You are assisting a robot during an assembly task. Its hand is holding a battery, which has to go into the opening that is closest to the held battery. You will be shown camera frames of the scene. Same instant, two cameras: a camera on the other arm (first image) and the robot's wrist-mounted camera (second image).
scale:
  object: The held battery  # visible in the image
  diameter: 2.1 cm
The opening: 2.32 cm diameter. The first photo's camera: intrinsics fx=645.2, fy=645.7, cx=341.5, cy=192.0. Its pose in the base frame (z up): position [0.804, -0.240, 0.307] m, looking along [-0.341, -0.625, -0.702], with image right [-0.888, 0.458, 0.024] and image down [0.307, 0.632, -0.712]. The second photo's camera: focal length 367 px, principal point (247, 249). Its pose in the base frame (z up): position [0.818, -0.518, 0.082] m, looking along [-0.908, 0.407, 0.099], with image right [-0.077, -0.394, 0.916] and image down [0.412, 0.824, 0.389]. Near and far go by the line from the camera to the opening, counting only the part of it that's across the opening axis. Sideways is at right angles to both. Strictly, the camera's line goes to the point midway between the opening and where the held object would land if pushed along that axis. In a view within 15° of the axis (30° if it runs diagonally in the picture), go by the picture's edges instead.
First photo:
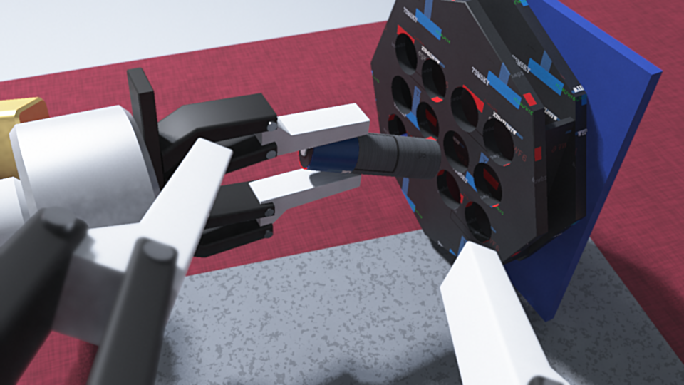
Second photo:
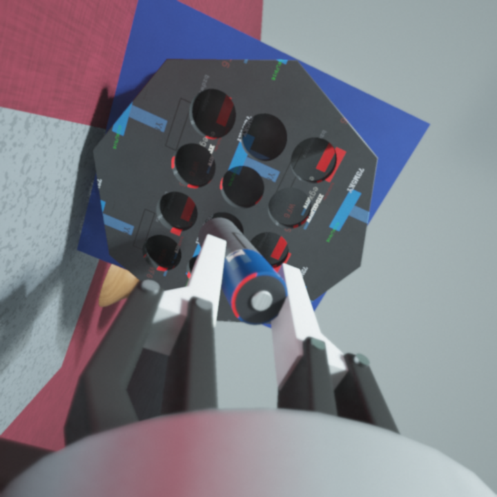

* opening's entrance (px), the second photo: (223, 231)
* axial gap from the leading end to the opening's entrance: 14.1 mm
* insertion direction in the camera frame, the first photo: [0.89, -0.31, 0.34]
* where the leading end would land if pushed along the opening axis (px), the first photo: (453, 151)
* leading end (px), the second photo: (217, 237)
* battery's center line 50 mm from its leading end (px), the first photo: (343, 151)
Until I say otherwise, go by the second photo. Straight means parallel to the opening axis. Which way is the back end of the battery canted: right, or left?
It's canted right.
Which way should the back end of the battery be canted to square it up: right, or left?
It should be canted left.
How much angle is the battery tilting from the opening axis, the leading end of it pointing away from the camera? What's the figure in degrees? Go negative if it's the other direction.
+11
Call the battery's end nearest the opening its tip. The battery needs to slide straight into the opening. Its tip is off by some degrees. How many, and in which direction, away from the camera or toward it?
11 degrees, away from the camera.
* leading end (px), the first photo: (430, 159)
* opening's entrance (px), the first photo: (455, 151)
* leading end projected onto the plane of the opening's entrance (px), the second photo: (221, 227)
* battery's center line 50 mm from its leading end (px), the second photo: (244, 276)
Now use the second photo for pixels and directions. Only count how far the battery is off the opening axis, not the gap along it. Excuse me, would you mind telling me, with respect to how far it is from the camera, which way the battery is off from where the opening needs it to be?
Too near the camera
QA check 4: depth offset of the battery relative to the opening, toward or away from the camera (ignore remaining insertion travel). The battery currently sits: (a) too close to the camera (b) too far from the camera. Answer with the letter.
a
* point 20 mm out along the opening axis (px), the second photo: (217, 246)
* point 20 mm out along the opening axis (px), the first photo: (423, 162)
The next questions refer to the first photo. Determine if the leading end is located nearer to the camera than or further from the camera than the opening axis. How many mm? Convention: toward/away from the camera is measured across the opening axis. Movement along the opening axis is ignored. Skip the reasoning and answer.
further, 2.7 mm
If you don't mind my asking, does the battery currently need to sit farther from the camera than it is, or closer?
closer
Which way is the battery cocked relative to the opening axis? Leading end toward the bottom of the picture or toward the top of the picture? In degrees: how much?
down, 20°
